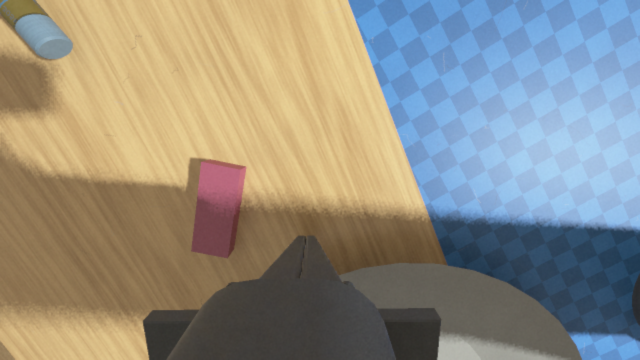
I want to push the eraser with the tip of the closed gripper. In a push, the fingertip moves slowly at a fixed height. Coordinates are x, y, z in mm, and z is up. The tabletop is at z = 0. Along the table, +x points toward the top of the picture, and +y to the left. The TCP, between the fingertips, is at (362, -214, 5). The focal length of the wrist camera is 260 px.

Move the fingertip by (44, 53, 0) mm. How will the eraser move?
It slides, and turns counterclockwise by about 40° (seen from above).

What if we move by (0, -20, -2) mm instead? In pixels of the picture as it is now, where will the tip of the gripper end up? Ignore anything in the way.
(339, 238)

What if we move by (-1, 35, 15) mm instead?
(242, 254)
